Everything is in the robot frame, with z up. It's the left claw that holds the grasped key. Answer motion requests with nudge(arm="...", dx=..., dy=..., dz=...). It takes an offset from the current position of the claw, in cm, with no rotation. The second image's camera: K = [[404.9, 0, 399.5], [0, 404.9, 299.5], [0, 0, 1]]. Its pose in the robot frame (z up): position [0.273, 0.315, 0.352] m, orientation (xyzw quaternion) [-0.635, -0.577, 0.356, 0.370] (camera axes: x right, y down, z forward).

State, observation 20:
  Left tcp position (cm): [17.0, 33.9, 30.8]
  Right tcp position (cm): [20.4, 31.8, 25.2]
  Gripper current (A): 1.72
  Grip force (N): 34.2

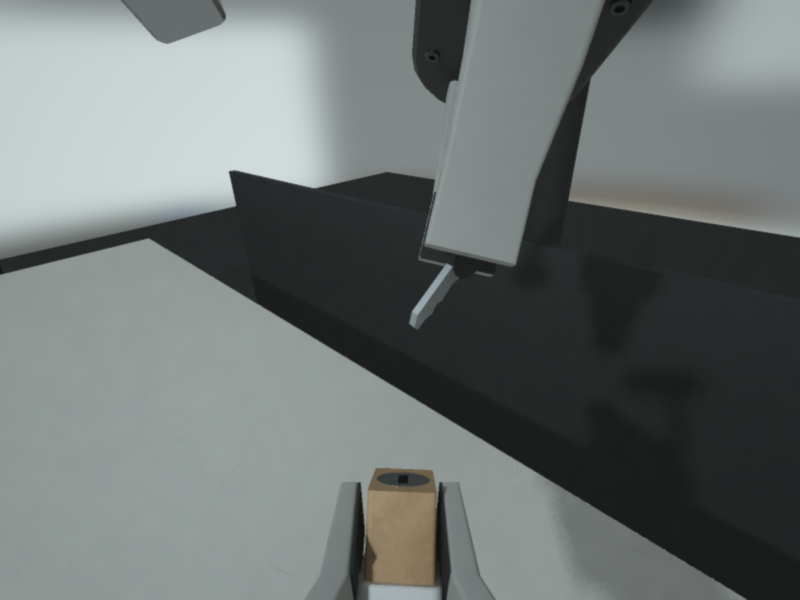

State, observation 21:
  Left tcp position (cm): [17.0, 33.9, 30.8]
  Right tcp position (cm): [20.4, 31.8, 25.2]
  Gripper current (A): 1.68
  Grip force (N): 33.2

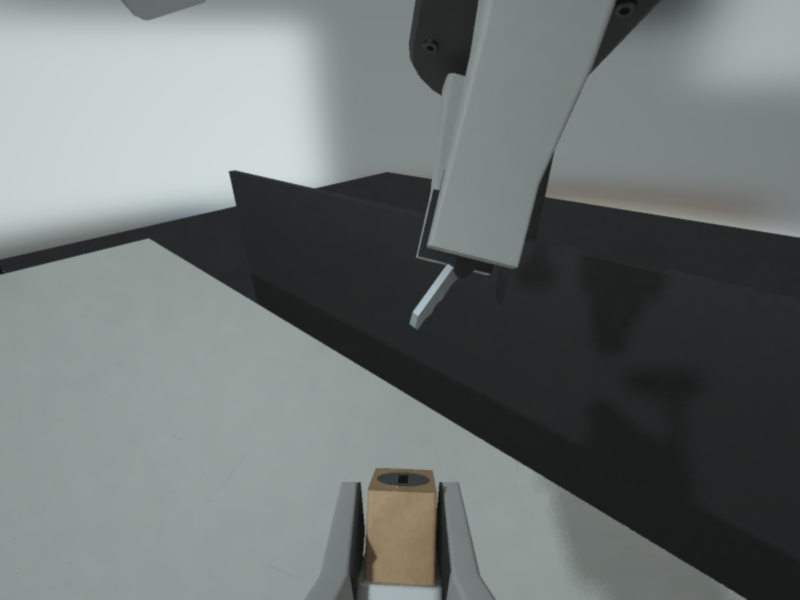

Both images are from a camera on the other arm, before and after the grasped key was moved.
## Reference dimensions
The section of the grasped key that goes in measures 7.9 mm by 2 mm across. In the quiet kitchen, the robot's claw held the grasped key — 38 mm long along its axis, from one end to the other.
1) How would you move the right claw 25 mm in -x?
nudge(arm="right", dx=-2.5, dy=0.0, dz=0.0)
